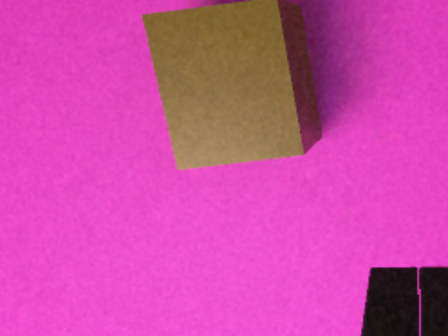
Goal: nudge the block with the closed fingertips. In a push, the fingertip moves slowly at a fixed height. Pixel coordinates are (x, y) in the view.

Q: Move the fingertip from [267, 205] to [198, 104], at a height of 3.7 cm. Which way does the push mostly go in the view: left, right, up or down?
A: up

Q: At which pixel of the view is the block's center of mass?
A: [243, 83]

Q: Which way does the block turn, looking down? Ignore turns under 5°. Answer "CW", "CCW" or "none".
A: CW
